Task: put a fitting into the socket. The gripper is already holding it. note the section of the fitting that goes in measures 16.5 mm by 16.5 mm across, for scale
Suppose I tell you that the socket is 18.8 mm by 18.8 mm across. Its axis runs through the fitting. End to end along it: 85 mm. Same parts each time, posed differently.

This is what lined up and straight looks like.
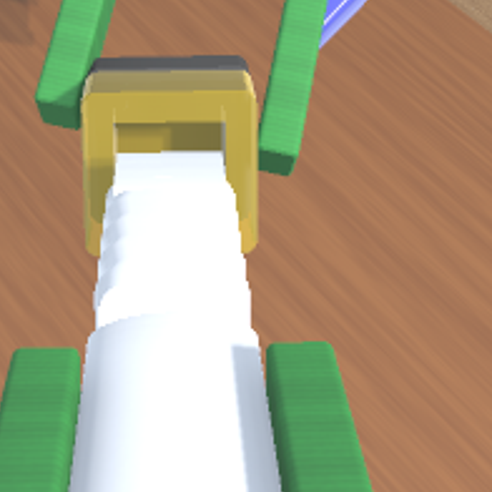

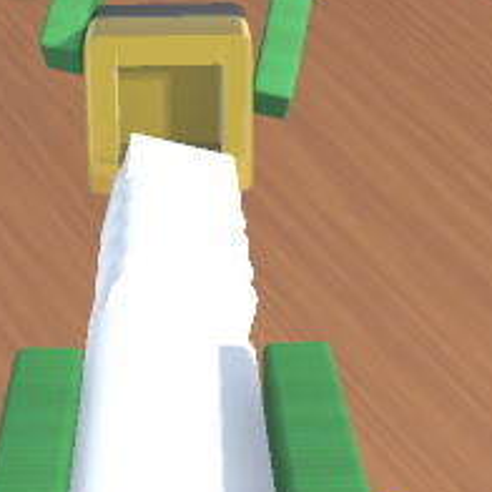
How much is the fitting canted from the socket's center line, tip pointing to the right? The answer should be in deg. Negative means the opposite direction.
0
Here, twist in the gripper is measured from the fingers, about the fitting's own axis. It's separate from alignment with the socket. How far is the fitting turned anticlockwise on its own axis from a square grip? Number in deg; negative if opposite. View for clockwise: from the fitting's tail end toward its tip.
-15
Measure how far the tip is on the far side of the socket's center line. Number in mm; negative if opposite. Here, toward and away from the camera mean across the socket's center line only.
+4.6

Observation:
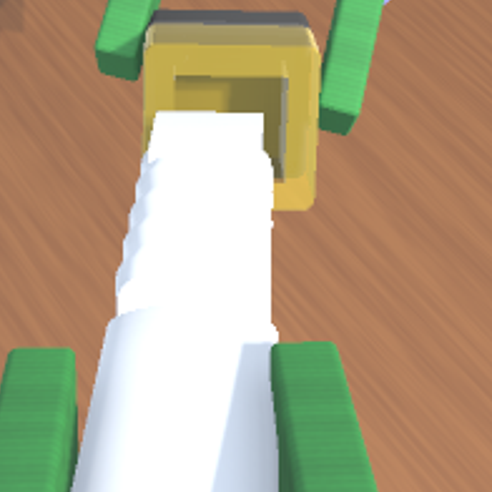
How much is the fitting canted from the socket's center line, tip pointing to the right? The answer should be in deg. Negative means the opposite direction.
+4
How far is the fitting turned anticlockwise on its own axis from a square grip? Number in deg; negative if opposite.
0
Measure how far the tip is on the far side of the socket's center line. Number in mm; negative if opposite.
0.0

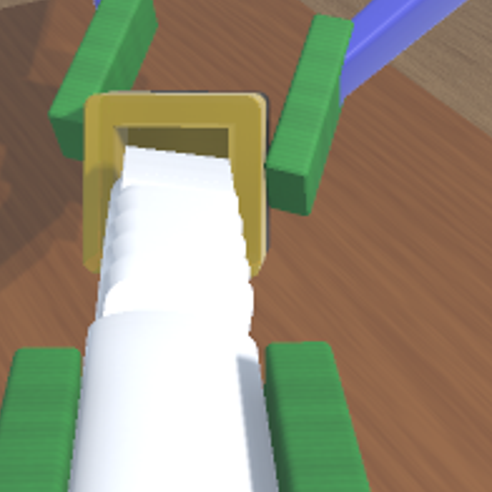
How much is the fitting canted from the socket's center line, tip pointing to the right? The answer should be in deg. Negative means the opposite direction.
-9
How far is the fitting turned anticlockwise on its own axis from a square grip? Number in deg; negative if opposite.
-9
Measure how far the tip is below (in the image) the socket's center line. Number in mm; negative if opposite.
+1.9
